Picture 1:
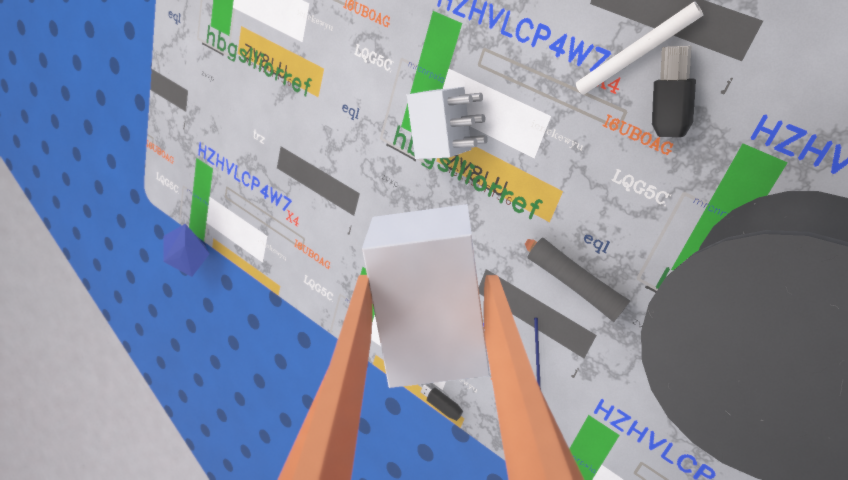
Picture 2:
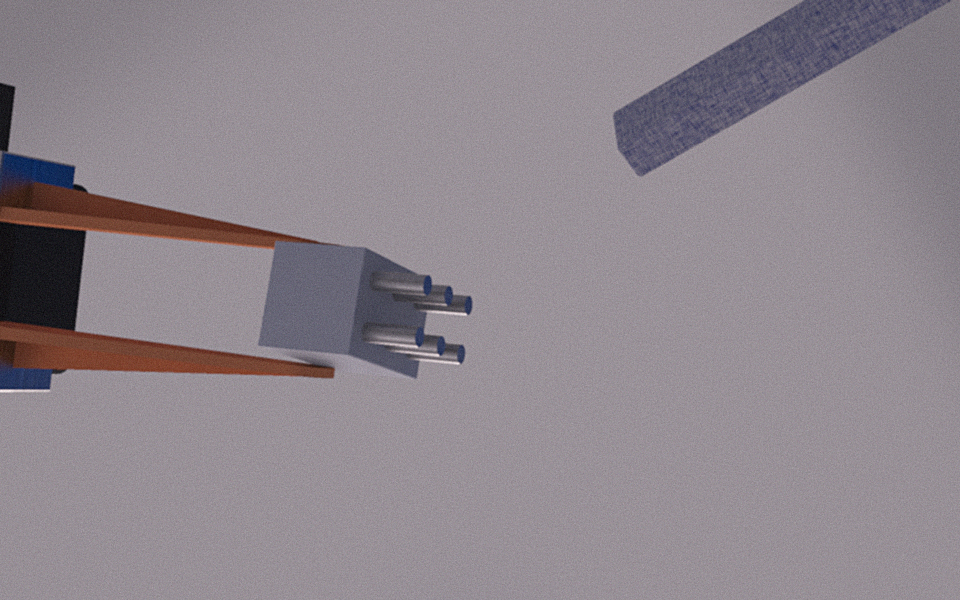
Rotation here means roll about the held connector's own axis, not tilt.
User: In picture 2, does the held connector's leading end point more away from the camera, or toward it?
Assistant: Toward
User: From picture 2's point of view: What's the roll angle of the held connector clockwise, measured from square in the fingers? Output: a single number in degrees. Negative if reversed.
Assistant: 8
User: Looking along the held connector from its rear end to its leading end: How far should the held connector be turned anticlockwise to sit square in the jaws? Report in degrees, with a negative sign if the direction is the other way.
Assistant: -8
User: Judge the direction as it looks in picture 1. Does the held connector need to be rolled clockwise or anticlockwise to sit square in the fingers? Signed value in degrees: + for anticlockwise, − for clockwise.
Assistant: -8
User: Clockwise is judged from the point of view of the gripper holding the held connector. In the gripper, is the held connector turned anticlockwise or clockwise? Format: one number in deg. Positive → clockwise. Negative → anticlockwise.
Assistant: -8
